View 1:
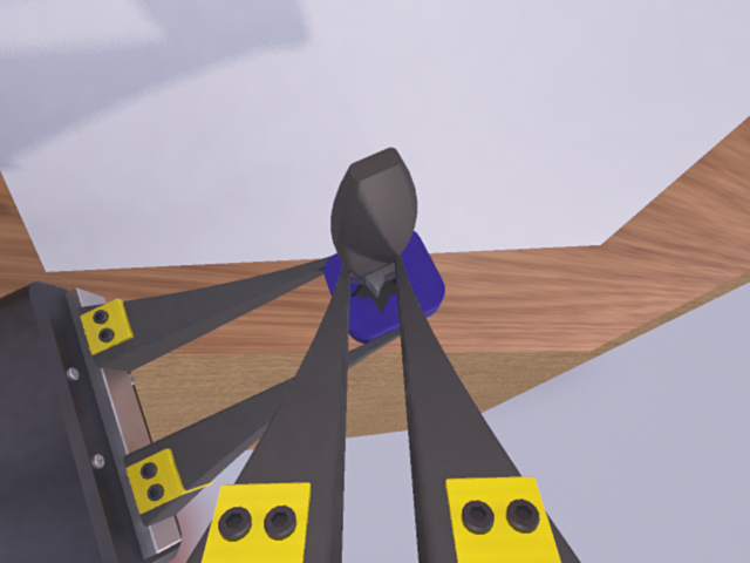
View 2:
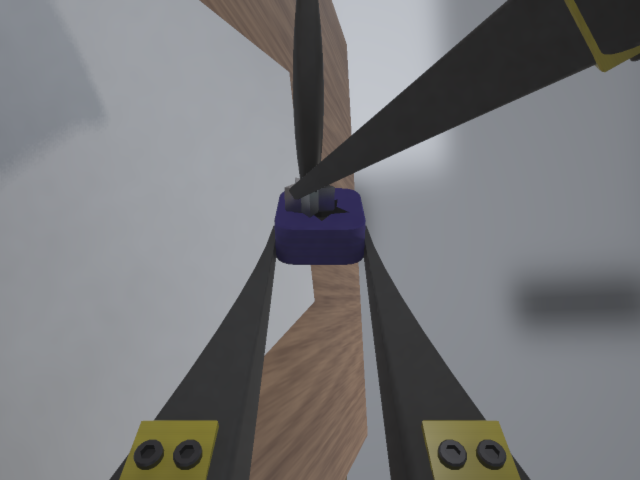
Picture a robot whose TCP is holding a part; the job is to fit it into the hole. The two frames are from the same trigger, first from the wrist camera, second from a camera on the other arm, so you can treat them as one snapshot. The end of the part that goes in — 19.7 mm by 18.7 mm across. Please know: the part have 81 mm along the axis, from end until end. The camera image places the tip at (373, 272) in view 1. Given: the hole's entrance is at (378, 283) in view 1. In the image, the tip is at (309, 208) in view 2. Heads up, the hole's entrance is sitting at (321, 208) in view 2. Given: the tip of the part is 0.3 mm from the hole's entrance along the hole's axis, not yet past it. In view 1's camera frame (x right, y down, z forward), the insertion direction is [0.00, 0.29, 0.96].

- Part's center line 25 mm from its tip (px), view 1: (373, 249)
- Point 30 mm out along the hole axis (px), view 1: (378, 257)
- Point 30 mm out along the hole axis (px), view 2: (321, 135)
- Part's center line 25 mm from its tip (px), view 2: (309, 147)
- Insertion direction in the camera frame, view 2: [0.00, 0.88, 0.48]
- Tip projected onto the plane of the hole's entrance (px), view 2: (309, 208)
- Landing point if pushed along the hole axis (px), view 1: (373, 272)
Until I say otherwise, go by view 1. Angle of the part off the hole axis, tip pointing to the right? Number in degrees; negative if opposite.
-1
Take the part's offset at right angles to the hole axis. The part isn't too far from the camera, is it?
Yes, it is.
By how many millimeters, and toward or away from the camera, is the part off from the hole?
4.4 mm away from the camera.
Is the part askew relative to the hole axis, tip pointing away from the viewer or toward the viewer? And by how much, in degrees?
0 degrees
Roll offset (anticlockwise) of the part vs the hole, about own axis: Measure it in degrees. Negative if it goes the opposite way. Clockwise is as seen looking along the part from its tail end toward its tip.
1
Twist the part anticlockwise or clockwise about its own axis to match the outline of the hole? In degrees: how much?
1 degree clockwise
